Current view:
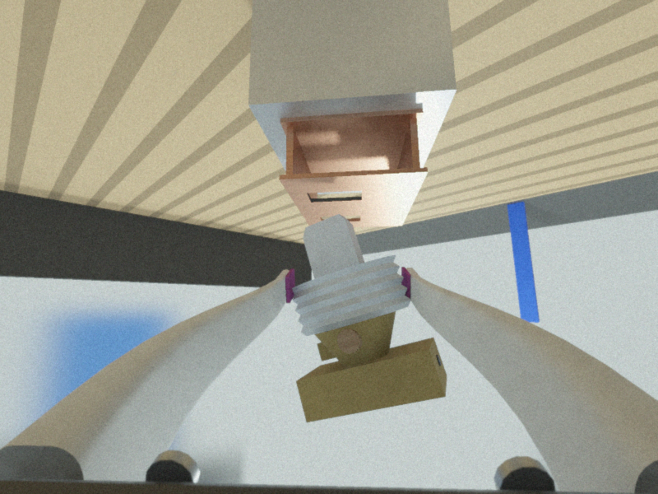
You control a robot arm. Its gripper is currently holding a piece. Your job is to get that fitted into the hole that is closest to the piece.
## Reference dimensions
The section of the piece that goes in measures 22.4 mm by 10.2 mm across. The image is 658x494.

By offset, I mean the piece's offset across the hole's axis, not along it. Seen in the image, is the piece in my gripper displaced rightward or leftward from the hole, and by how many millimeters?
Leftward, 5.0 mm
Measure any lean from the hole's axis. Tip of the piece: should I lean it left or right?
Right.
